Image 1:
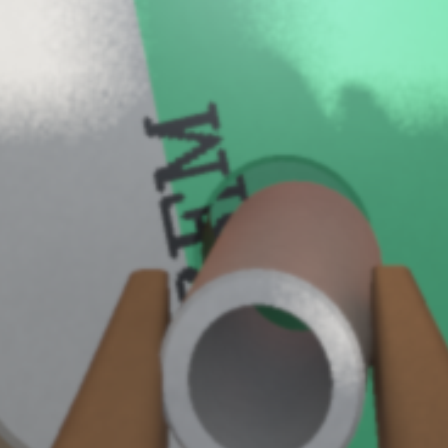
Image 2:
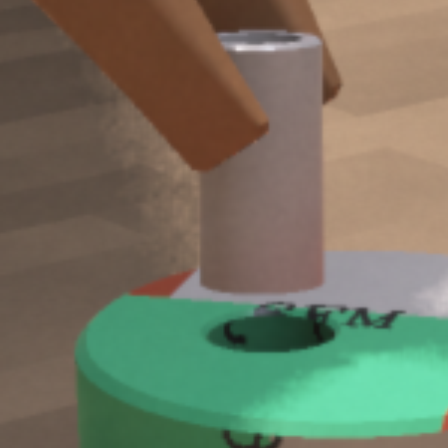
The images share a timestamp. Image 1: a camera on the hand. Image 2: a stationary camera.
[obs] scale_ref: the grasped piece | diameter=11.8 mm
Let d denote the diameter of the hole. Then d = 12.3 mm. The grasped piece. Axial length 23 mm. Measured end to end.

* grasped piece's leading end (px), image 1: [298, 268]
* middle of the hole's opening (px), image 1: [284, 250]
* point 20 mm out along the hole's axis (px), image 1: [285, 319]
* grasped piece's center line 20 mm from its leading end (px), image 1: [266, 362]
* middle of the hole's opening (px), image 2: [270, 329]
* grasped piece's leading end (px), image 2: [262, 282]
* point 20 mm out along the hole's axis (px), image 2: [266, 127]
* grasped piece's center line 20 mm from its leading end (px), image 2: [259, 72]
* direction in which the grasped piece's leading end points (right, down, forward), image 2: [0.00, 0.98, 0.20]
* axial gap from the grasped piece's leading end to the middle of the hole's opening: 5 mm
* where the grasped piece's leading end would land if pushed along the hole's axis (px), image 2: [263, 332]
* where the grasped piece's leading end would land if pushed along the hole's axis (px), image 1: [297, 253]

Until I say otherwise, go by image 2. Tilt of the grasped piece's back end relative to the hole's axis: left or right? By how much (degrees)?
right, 1°

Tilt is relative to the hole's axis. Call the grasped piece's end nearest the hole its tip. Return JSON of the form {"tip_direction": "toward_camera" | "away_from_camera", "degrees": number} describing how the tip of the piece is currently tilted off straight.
{"tip_direction": "toward_camera", "degrees": 7}

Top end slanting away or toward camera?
away

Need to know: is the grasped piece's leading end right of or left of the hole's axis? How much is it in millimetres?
left, 1 mm

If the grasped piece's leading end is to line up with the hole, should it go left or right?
right

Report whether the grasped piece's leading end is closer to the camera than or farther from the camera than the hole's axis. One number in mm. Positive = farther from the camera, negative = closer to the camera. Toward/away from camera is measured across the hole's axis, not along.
-1

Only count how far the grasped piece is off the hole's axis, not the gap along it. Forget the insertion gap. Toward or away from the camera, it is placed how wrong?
Too much toward the camera
